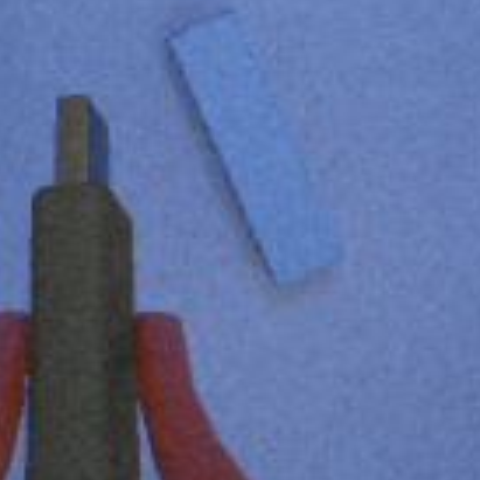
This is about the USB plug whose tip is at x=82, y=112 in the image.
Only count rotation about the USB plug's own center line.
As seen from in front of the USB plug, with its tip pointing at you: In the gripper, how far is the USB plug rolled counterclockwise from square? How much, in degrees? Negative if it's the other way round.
-14.7
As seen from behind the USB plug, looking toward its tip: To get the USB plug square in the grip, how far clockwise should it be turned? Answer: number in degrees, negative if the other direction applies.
14.7
